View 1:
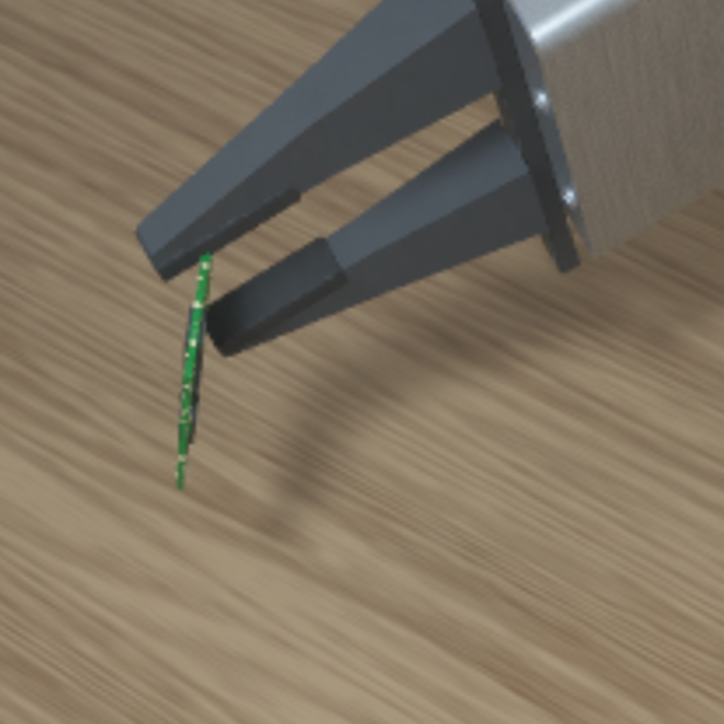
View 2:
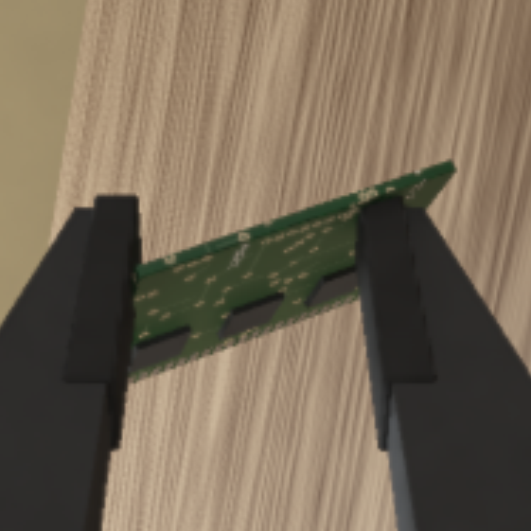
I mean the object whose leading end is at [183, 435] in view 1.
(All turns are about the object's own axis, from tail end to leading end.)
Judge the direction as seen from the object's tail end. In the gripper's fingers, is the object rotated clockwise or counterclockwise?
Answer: Counterclockwise
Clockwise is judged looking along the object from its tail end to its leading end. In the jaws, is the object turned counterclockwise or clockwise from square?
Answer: Counterclockwise
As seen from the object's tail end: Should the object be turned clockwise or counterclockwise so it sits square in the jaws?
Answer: Clockwise
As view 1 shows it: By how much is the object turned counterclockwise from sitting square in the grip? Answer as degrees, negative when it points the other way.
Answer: -25
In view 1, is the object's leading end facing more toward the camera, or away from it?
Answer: Toward
